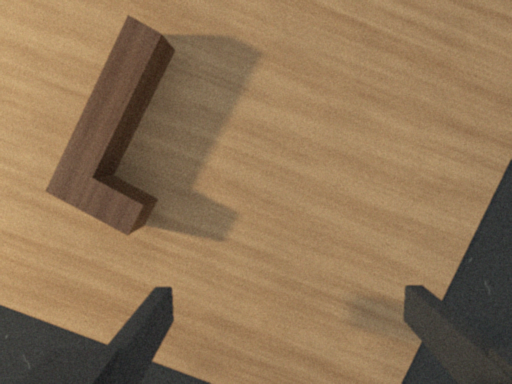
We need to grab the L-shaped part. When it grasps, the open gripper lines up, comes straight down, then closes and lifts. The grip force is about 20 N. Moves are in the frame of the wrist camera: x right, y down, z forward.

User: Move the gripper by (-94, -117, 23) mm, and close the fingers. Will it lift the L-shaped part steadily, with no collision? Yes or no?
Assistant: Yes

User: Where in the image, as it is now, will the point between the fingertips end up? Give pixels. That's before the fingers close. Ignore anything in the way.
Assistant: (97, 54)

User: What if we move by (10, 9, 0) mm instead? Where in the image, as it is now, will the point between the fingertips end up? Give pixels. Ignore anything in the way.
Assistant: (310, 324)

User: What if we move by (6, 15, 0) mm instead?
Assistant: (300, 337)
